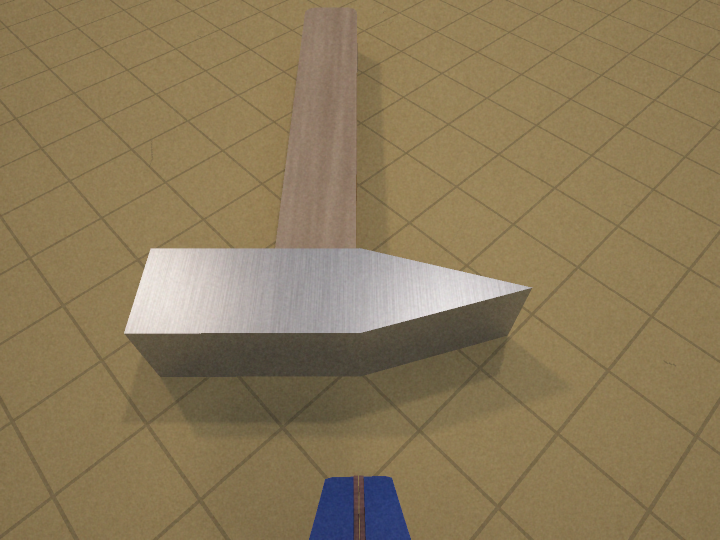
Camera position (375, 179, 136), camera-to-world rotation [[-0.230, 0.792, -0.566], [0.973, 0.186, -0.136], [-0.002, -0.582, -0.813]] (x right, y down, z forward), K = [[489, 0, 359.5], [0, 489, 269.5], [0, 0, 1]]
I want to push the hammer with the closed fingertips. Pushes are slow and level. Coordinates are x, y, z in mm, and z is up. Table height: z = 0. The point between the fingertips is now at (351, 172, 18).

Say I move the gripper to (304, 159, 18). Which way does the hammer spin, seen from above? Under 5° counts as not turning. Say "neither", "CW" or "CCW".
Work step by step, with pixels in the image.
The push goes from (358, 483) to (351, 302).
In the image, it goes mostly up.
The center of mass is at (304, 292). Projected to the push's height, it's at (302, 283).
The push's line passes right of the center of mass.
Pushing up, right of the center of mass, turns it counterclockwise.
Answer: CCW
